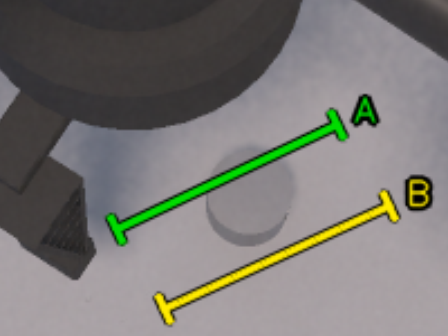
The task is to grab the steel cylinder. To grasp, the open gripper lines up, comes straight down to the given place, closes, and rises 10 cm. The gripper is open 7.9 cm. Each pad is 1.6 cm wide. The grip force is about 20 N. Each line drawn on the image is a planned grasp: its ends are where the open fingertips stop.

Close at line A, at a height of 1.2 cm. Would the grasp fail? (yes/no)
no
